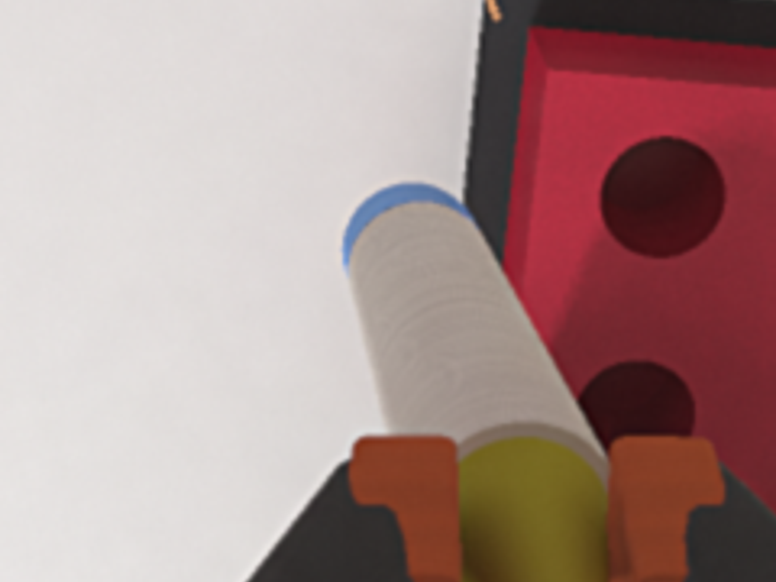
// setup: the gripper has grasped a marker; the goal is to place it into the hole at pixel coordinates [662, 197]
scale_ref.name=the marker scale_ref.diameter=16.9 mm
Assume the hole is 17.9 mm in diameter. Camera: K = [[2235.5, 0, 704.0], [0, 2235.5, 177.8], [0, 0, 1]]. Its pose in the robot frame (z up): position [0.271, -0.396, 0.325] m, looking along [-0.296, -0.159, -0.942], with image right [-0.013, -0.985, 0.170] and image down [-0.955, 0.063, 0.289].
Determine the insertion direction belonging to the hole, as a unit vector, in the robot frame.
[0.00, 0.00, -1.00]
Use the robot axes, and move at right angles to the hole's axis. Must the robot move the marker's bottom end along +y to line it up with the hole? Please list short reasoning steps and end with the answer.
Move right ≈ 33.4 mm, along [0.27, -0.96, 0.00]
Move farther from the camera ≈ 14.7 mm, along [-0.96, -0.27, 0.00]
y: 33.4 × -0.96 + 14.7 × -0.27 = -36.0 mm
Answer: No
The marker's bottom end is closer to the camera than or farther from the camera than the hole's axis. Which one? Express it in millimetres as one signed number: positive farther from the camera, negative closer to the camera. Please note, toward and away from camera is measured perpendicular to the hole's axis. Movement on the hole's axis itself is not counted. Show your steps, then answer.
Leading end at (410, 248), hole at (662, 197)
Gap along the axis ≈ 29.7 mm
Pushed straight in, it lands at (400, 178)
Its miss has a component of 101.4 px closer to the camera
Scale that way ≈ 6.91 px/mm
Offset = 101.4 / 6.91 = 14.7 mm
Answer: -14.7
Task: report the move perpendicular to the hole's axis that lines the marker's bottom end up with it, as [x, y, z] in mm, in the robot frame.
[-5.2, -36.1, 0.0]
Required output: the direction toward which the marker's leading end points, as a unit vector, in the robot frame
[-0.11, 0.04, -0.99]
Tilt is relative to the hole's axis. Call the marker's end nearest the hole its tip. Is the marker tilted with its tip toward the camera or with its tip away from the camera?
It's tilted 6° with its tip away from the camera.
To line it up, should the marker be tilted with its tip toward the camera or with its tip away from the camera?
Tilt it 6° with its tip toward the camera.
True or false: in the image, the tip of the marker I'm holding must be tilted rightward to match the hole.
True
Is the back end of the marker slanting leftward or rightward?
It slants rightward.
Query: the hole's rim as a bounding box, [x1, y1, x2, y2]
[599, 136, 725, 258]
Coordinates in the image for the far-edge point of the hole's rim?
(680, 254)
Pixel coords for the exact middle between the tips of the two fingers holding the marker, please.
(529, 559)
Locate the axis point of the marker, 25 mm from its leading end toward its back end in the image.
(428, 293)
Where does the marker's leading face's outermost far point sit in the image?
(430, 302)
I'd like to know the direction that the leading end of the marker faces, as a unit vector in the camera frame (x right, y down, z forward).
[-0.21, -0.18, 0.96]
